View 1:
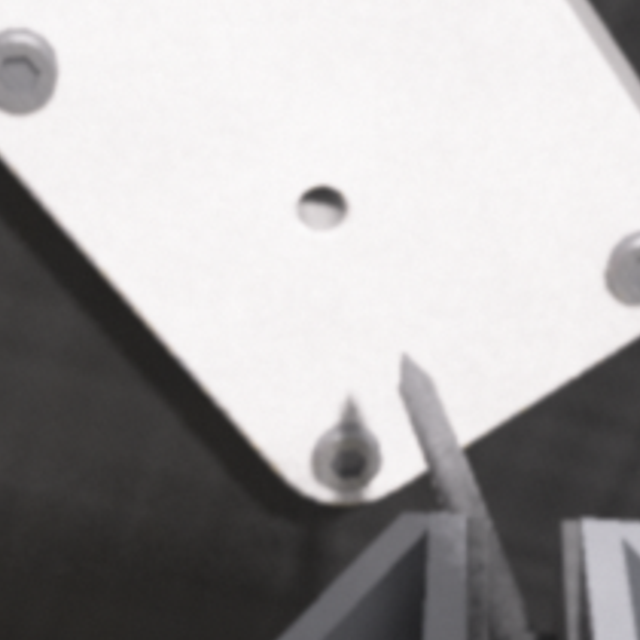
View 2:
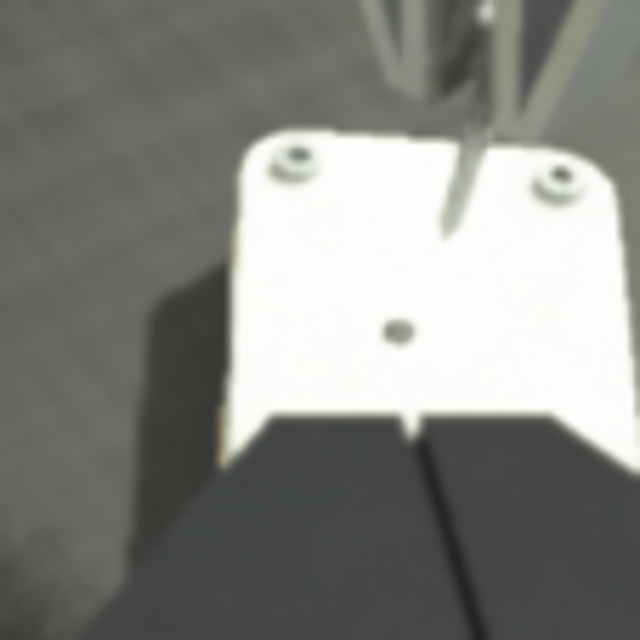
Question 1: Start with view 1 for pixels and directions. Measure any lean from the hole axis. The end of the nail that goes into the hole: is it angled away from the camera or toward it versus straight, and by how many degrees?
Toward the camera, 7°

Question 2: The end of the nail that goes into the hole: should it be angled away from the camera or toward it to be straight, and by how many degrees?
Away from the camera, 7°

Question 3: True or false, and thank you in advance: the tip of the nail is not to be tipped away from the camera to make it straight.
False

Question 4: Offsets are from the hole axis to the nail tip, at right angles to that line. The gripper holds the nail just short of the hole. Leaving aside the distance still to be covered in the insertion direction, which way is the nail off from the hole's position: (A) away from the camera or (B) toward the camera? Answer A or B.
A

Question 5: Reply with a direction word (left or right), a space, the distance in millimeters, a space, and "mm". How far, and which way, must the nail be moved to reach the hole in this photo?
left 3.9 mm

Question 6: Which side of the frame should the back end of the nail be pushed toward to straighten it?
Left

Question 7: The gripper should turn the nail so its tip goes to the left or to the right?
So the tip goes to the right.

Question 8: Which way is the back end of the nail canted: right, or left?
It's canted right.
